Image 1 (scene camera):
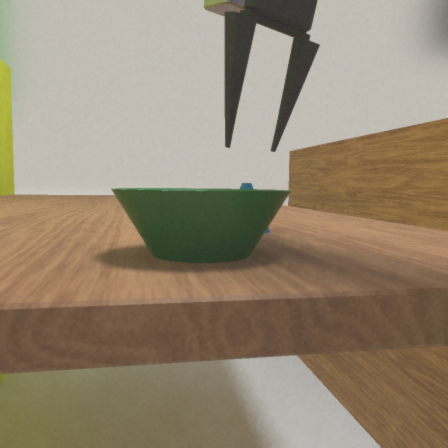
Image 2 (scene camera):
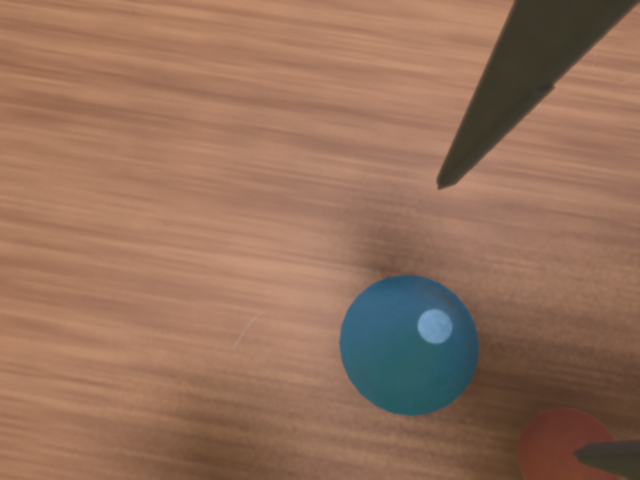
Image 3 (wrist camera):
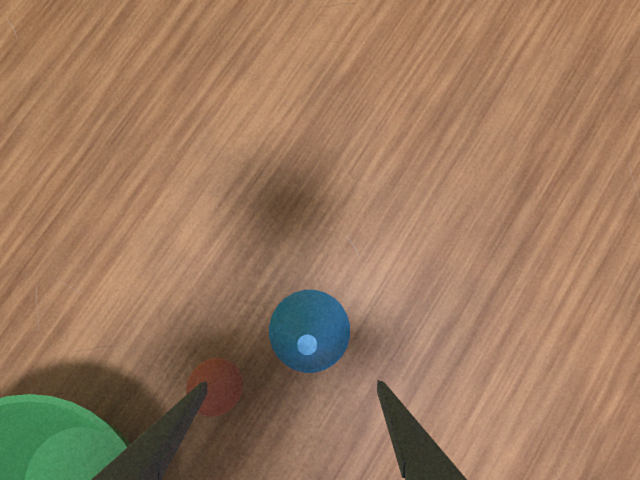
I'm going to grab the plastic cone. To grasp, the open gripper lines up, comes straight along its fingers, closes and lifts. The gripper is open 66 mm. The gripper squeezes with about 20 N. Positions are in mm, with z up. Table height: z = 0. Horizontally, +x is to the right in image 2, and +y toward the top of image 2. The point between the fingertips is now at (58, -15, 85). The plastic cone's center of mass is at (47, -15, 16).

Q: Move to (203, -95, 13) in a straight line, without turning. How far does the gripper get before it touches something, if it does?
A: About 145 mm
